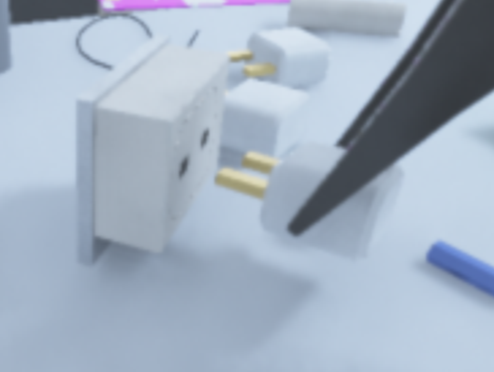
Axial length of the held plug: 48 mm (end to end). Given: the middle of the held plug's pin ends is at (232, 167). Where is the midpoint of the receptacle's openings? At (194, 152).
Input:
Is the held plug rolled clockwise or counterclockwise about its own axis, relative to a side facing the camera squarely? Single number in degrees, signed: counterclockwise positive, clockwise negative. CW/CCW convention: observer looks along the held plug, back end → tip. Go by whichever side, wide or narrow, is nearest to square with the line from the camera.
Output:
+20
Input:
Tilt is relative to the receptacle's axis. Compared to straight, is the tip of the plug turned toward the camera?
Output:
No
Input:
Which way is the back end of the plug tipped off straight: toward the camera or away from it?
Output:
The back end is tipped toward the camera.
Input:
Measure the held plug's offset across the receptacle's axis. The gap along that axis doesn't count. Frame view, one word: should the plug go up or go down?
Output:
up
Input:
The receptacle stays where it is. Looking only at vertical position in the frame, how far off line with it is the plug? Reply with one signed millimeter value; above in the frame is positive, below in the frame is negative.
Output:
-2.2 mm
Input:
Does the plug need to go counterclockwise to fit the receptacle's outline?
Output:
Yes
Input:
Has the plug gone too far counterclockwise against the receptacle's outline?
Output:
No
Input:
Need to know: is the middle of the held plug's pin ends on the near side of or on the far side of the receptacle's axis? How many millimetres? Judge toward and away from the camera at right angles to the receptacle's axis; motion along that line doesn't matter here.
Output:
Can't tell exactly from this view: probably between 5.0 mm to the near side and 11.0 mm to the far side. A closer look or another angle would help.
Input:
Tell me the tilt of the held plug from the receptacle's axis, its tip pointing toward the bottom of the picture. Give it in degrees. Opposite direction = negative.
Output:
-5
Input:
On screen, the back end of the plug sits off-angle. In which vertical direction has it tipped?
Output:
Down
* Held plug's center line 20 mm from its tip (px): (292, 185)
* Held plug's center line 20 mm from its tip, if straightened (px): (295, 180)
